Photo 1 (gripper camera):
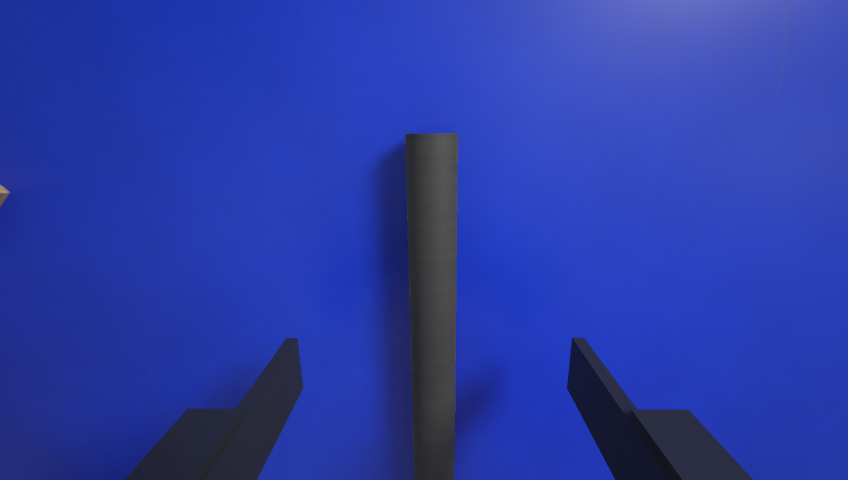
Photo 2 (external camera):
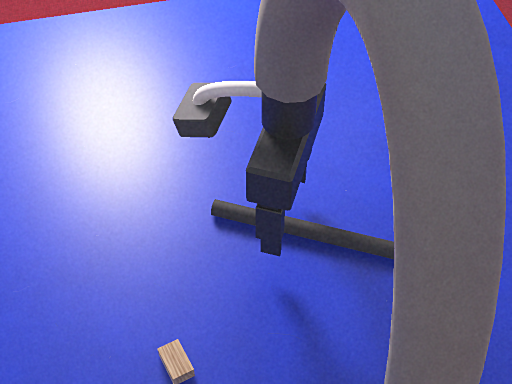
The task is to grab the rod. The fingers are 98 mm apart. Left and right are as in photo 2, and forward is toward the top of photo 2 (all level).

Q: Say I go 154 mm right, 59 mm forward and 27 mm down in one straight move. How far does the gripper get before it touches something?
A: About 69 mm
